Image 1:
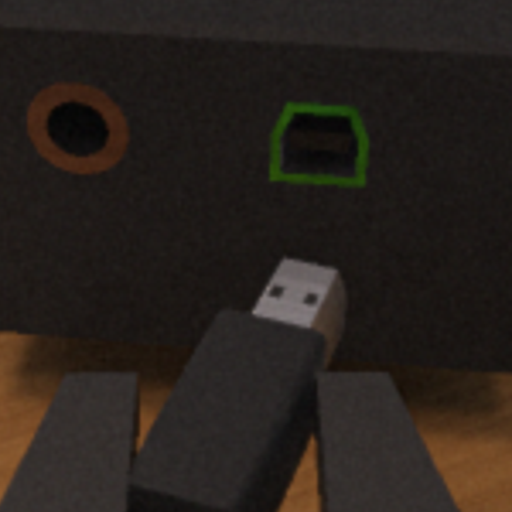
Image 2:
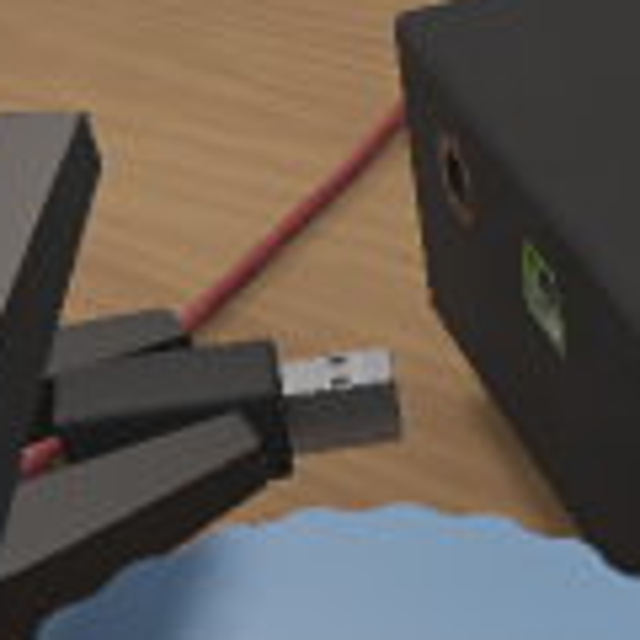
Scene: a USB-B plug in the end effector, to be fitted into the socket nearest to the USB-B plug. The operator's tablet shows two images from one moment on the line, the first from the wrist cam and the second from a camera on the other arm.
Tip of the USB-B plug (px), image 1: (309, 291)
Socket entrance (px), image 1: (319, 145)
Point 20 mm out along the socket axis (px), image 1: (304, 256)
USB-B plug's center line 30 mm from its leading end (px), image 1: (203, 495)
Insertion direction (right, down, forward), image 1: [0.13, -0.69, 0.71]
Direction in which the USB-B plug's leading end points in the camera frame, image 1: [0.35, -0.64, 0.68]
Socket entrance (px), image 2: (542, 294)
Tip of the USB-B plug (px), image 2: (396, 390)
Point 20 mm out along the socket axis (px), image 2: (364, 347)
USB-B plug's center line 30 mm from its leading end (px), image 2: (117, 429)
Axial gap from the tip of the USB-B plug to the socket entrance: 17.5 mm
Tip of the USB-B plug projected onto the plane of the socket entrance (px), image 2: (548, 343)
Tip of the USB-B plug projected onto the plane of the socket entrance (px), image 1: (321, 193)
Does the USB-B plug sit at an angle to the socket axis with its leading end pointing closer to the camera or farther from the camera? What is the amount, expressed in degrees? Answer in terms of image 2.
Closer, 10°
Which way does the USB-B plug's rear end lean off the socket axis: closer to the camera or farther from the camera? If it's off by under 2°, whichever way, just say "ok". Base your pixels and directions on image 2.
Farther
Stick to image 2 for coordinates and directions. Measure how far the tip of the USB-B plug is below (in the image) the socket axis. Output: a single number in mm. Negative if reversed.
5.3
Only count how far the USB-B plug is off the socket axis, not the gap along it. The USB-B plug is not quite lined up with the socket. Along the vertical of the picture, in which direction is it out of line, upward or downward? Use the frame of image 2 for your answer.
Downward
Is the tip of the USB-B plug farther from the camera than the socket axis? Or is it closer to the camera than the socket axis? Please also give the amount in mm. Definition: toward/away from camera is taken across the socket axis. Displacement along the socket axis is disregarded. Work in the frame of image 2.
Farther, 3.3 mm
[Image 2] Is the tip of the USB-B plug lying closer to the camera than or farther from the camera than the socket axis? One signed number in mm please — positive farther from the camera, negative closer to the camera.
3.3
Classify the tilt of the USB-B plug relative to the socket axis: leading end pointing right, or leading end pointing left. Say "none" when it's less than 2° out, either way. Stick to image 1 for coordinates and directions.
Right
